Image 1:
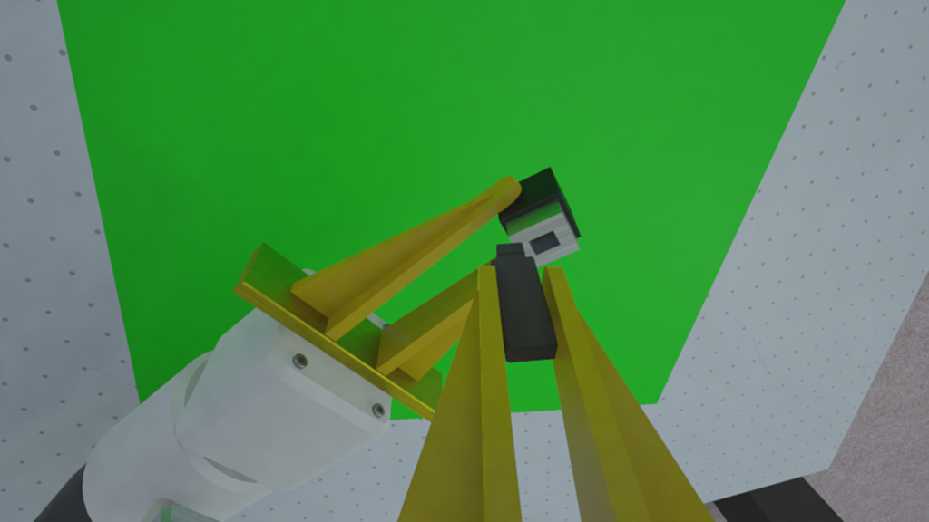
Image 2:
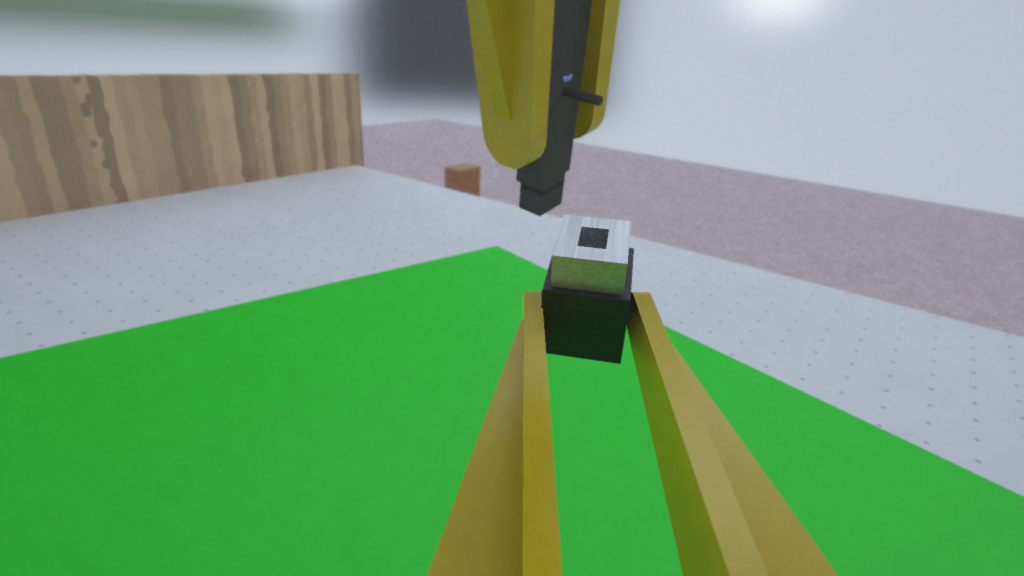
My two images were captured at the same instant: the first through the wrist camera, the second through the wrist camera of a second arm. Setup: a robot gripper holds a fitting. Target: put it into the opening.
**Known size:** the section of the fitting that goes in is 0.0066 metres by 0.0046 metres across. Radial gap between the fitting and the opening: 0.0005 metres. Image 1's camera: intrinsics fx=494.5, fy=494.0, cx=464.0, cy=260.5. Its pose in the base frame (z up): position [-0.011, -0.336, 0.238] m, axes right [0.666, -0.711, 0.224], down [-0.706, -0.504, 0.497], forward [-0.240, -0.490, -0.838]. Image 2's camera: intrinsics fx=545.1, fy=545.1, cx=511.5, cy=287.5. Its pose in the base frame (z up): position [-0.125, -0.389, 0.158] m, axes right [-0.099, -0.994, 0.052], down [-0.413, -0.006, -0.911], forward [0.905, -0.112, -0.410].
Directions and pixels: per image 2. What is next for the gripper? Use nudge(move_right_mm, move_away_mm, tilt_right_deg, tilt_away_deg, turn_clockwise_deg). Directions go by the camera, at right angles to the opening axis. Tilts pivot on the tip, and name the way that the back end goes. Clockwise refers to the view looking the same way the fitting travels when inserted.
nudge(10.2, 6.5, -4, -1, -26)
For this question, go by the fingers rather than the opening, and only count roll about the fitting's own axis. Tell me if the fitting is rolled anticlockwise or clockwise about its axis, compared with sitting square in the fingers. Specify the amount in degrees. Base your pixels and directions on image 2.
Anticlockwise, 4°
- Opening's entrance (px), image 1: (544, 243)
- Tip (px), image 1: (508, 249)
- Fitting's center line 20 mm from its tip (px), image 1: (521, 304)
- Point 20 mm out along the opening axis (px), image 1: (556, 288)
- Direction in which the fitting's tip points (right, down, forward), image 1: [-0.07, -0.63, 0.77]
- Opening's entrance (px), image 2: (593, 237)
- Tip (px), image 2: (540, 206)
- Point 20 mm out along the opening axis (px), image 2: (603, 139)
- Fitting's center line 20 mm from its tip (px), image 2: (552, 91)
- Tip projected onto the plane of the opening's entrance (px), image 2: (538, 252)
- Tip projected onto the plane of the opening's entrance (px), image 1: (505, 229)
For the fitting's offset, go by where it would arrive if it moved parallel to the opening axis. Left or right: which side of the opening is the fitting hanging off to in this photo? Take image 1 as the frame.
left
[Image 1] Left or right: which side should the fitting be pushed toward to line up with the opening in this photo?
right
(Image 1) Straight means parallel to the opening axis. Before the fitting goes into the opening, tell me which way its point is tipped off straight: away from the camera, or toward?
Toward
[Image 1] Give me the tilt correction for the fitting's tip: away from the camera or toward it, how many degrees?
Away from the camera, 3°
